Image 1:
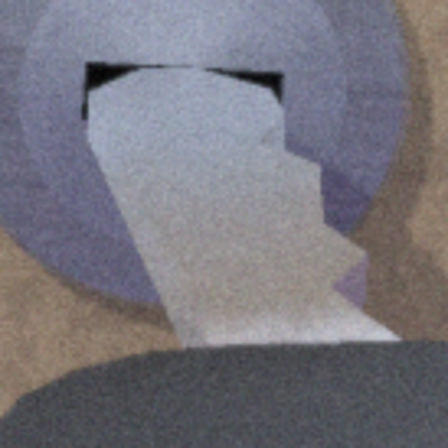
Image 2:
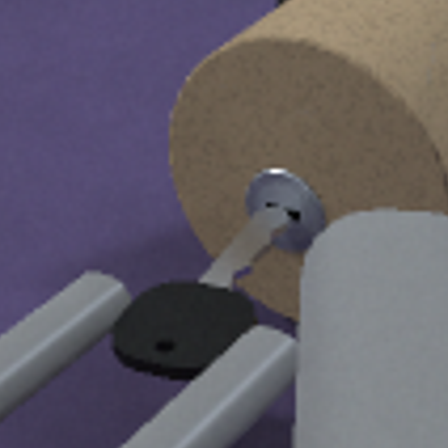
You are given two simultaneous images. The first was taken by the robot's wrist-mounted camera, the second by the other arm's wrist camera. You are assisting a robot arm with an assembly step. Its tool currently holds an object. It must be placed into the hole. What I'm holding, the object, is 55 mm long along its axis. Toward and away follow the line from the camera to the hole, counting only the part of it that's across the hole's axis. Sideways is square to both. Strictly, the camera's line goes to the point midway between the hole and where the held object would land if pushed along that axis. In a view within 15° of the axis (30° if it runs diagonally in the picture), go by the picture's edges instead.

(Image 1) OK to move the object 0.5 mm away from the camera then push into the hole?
No. Swing the object's rear end 4° left and 4° toward the camera, pivoting on its tip. Roll it 3° clockwise, as seen from its rear end. Then make that move, and push it straight in.
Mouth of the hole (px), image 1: [182, 96]
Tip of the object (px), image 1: [168, 90]
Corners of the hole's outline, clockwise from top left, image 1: [85, 60], [284, 72], [279, 131], [81, 119]
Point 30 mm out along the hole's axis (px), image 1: [262, 342]
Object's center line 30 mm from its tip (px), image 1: [325, 377]
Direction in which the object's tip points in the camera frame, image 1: [-0.07, -0.25, 0.97]
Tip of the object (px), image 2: [280, 210]
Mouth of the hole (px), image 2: [283, 212]
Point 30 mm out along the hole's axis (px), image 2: [206, 282]
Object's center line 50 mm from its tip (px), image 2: [166, 351]
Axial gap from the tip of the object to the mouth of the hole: 0.3 mm
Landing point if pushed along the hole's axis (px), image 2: [280, 210]
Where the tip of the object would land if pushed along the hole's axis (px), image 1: [167, 88]
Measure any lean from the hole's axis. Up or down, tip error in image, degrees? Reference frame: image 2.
Up 6°
